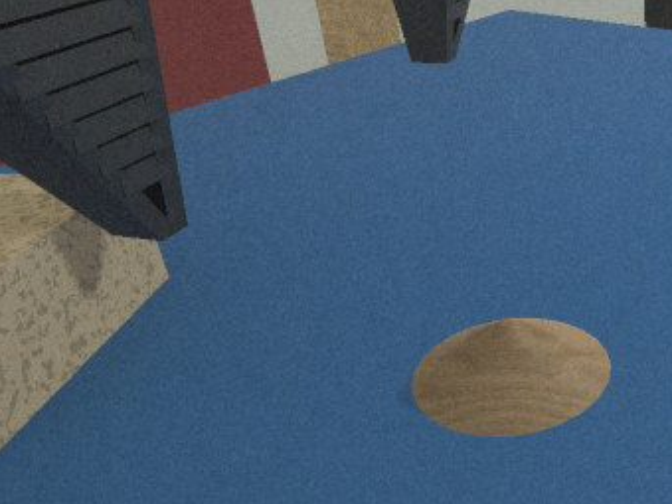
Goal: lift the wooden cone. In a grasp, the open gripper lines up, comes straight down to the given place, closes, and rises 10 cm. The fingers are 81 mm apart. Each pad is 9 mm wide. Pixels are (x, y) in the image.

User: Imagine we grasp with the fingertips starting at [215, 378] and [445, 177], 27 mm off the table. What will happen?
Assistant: The fingers miss it, and close on air.
